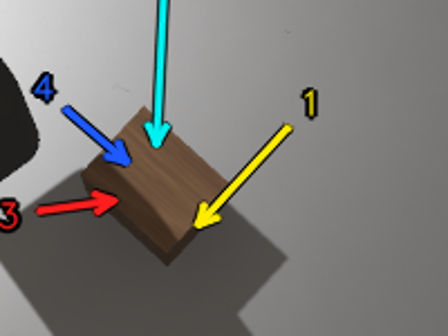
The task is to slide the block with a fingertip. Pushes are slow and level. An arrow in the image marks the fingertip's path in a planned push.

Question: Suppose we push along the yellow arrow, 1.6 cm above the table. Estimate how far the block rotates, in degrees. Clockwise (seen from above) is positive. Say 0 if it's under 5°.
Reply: 32
